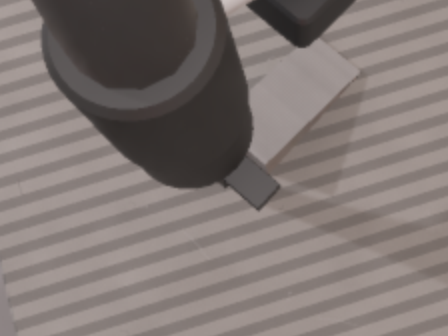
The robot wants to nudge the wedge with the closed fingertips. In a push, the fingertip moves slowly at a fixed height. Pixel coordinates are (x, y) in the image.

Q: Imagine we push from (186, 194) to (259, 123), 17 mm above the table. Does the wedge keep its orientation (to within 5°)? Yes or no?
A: Yes
